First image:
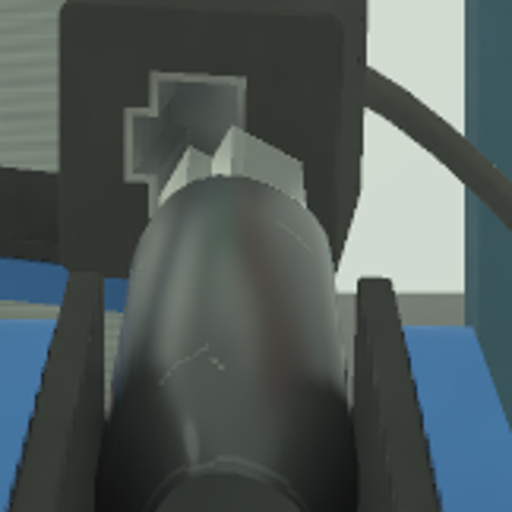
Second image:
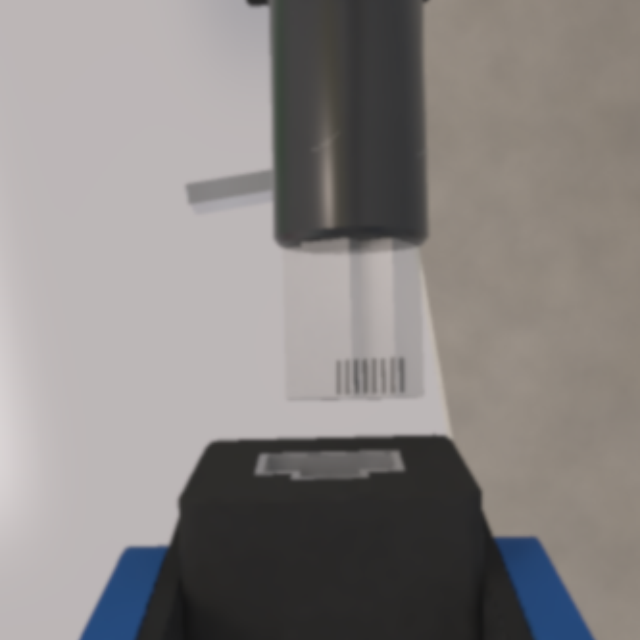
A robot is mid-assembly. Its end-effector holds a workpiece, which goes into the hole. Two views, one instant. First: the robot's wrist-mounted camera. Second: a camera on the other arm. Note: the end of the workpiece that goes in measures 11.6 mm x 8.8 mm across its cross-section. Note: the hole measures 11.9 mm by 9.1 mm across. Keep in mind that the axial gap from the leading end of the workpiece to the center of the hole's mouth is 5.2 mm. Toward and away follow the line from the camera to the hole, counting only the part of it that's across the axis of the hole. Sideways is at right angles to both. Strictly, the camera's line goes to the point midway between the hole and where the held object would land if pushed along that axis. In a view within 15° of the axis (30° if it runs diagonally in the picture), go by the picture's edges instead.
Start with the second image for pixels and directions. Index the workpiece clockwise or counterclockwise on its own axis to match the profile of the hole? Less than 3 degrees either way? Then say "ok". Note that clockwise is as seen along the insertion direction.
counterclockwise

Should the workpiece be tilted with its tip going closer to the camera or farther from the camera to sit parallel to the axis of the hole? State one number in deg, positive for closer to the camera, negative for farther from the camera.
-9.2

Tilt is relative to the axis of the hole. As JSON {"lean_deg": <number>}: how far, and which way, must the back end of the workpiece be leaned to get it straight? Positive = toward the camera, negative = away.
{"lean_deg": 9.2}

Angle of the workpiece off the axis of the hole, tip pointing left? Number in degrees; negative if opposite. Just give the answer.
0.0

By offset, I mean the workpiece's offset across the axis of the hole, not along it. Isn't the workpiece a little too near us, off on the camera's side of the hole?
No

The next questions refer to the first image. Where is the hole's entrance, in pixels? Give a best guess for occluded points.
(196, 148)

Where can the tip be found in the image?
(232, 200)

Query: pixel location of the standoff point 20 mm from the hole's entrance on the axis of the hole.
(147, 227)

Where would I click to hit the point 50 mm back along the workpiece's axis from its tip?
(226, 498)

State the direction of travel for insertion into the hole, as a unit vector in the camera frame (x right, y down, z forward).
[0.14, -0.23, 0.96]

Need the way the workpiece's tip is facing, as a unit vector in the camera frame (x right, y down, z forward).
[-0.02, -0.24, 0.97]

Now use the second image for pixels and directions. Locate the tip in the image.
(355, 399)

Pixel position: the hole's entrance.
(329, 462)

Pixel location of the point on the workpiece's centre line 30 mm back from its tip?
(348, 92)

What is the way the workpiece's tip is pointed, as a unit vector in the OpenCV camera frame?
[0.02, 1.00, -0.05]

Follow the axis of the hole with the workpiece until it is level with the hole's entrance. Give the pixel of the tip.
(356, 452)

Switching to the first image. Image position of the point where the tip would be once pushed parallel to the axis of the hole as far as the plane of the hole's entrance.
(242, 180)
